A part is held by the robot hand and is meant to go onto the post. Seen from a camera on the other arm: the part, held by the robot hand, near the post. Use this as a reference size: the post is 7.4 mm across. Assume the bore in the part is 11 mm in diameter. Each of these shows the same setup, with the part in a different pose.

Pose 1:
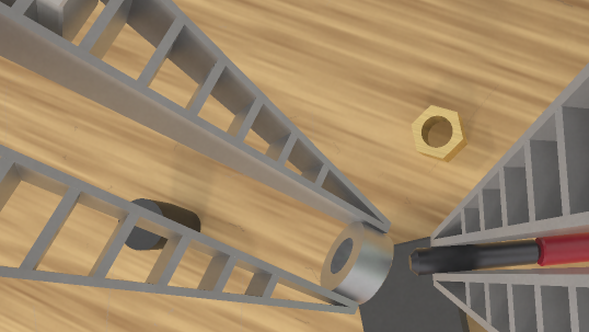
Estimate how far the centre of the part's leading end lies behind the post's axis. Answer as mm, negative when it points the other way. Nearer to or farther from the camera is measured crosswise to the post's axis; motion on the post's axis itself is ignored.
14

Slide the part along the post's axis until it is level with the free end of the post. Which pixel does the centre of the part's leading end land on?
(402, 267)

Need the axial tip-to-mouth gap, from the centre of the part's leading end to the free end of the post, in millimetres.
9 mm

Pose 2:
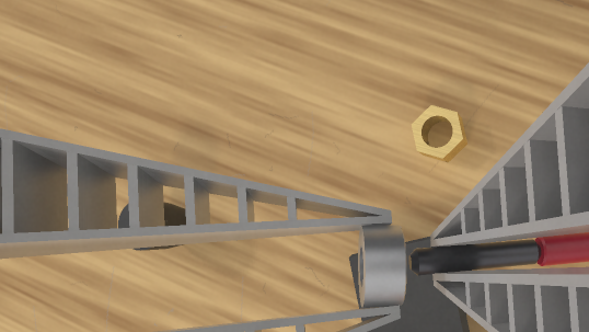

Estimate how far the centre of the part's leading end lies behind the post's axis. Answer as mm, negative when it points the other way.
0

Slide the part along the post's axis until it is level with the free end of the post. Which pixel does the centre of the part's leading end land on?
(410, 264)

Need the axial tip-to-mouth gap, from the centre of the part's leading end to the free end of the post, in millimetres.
3 mm

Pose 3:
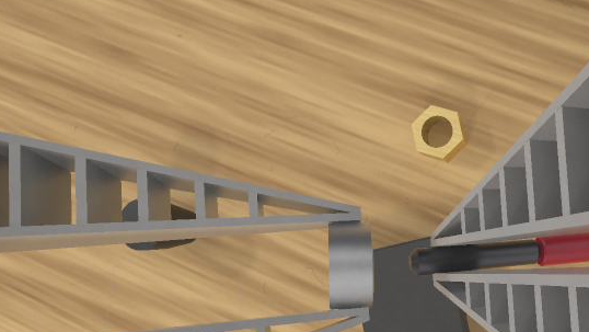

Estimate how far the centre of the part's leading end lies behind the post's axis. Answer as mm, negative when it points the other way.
-5

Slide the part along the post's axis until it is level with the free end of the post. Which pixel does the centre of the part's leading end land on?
(413, 260)

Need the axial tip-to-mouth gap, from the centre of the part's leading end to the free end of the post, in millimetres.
11 mm

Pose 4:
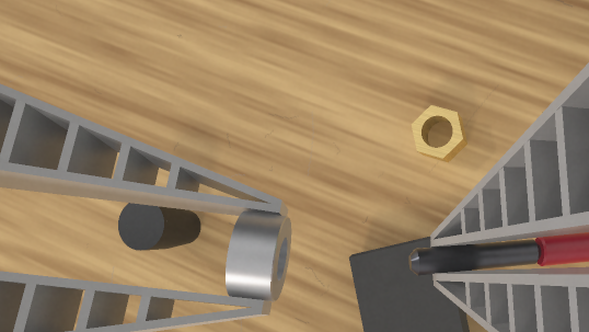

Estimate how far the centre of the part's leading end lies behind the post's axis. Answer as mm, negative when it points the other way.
-1

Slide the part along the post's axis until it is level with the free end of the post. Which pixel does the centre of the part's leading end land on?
(409, 248)

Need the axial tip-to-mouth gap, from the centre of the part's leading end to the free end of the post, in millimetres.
32 mm

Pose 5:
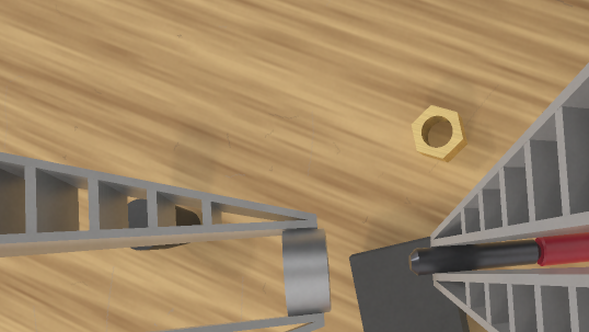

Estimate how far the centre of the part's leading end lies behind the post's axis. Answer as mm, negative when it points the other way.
0

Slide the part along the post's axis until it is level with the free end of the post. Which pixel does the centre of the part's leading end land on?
(410, 262)

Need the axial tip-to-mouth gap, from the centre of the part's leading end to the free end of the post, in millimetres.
22 mm

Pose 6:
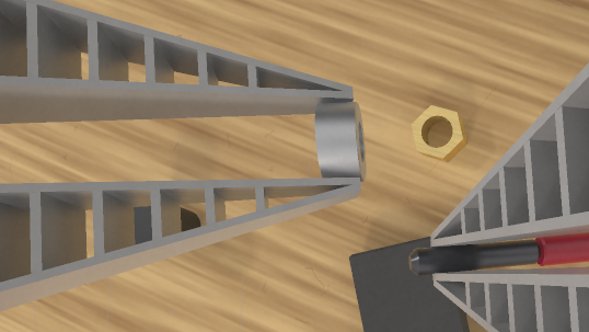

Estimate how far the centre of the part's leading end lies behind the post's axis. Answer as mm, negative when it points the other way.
7

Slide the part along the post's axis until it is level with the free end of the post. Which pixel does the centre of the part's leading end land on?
(398, 141)

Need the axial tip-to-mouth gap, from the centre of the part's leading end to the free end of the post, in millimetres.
10 mm

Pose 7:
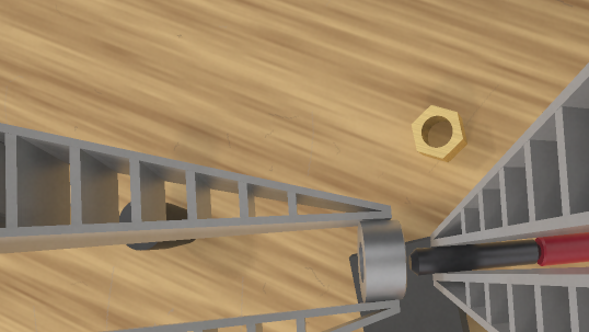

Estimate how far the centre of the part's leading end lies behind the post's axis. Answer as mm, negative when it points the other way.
1

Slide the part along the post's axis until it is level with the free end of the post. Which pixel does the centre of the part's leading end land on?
(409, 258)

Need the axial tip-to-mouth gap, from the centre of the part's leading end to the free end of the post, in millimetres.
3 mm

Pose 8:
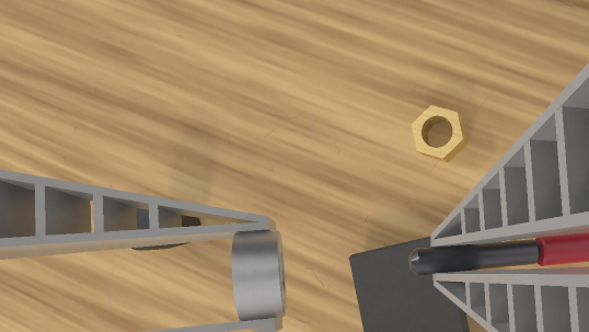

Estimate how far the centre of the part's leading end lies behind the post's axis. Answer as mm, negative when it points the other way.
0

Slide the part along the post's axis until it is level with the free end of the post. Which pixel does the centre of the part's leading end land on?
(410, 261)

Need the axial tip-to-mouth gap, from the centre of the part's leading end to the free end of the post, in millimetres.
32 mm
